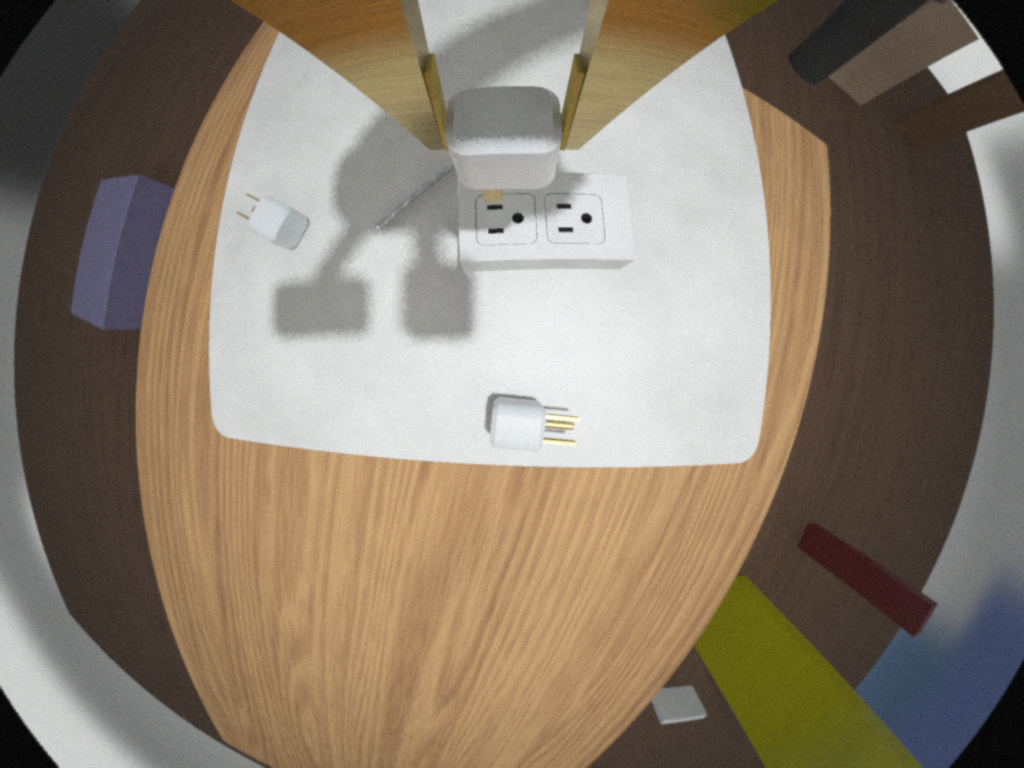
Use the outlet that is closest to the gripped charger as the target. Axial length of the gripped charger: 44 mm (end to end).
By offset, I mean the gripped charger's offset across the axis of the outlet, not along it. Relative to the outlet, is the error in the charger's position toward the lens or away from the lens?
Toward the lens

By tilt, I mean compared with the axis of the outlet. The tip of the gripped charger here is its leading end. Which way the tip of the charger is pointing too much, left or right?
It points too much to the right.
